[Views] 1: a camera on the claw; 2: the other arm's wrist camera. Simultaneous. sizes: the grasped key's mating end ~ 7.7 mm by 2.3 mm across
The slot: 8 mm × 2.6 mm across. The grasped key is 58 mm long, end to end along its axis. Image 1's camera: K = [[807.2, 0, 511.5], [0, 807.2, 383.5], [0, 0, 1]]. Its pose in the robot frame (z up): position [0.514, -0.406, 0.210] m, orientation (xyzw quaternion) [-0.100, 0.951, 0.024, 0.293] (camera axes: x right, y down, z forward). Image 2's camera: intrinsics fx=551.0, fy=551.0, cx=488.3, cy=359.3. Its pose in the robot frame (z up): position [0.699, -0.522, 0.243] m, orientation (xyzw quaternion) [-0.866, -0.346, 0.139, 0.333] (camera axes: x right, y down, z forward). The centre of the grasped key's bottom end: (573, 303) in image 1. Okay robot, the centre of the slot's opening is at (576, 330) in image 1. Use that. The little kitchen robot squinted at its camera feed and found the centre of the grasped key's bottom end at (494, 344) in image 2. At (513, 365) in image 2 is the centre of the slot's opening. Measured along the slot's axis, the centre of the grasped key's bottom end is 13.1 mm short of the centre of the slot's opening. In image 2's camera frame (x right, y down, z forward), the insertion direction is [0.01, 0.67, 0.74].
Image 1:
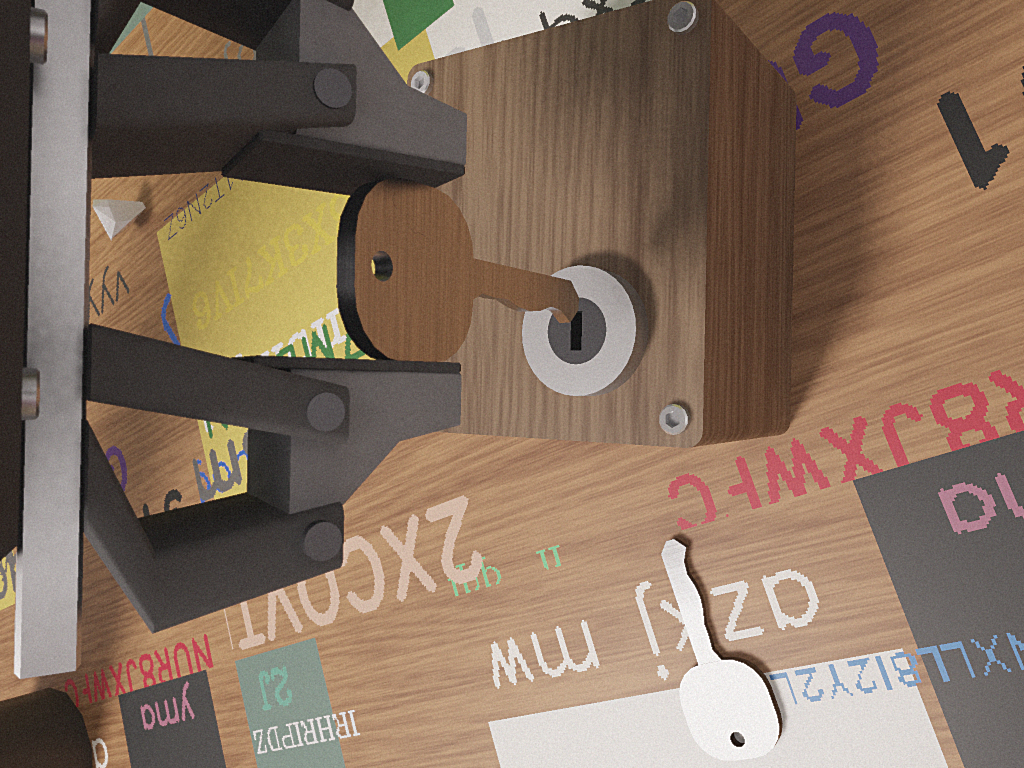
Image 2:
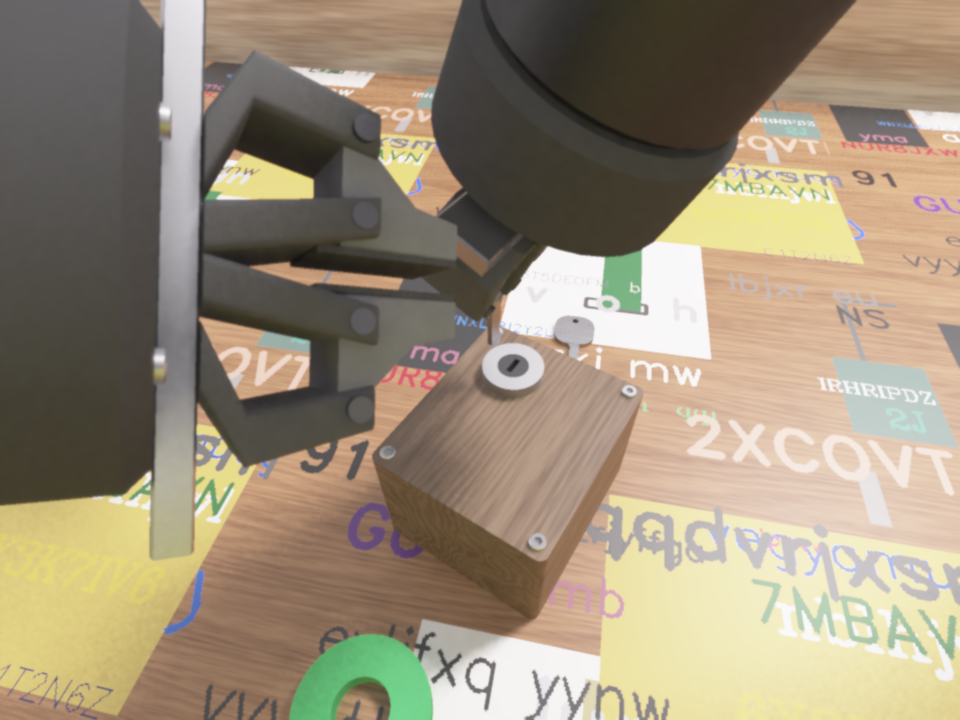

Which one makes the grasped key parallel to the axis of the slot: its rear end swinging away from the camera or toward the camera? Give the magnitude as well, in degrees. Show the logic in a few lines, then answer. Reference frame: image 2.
If it were straight, the grasped key would be seen about 44° from end-on
It's seen about 44° from end-on
Its rear end leans 44 - 44 = 0°
Final answer: 0°
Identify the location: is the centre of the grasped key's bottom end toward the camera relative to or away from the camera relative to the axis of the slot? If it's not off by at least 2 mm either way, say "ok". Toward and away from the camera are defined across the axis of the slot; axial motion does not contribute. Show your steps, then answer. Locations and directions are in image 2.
Image 2: tip at (494, 344), slot at (513, 365)
Image 1: tip at (573, 303), slot at (576, 330)
Let g be the gap along the axis, d the offset away from image 2's camera, and s the offset to the right in image 2
s ≈ -7.8 mm
In image 2 it looks 8.6 mm out along the axis: 0.67 g + 0.75 d + 0.02 s = 8.6
In image 1 it looks 1.3 mm out along the axis: 0.5 g - 0.55 d + 0.67 s = 1.3
Solving: g = 13.1 mm, d = 0.0 mm
Final answer: ok
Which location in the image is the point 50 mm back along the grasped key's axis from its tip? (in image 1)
(388, 269)
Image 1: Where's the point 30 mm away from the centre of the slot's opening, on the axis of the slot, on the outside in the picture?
(490, 319)
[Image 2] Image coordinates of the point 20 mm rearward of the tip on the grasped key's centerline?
(494, 308)
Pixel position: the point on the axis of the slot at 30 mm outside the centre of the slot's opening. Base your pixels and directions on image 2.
(514, 314)
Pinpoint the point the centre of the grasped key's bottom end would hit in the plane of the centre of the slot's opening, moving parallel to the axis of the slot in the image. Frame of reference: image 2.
(494, 365)
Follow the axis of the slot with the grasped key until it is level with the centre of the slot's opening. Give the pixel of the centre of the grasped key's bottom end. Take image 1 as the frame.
(606, 309)
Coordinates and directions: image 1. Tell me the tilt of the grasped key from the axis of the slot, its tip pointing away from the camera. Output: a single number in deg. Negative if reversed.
0
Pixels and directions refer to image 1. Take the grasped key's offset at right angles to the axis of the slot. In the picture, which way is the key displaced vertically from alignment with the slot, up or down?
Up
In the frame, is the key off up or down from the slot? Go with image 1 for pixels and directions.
up
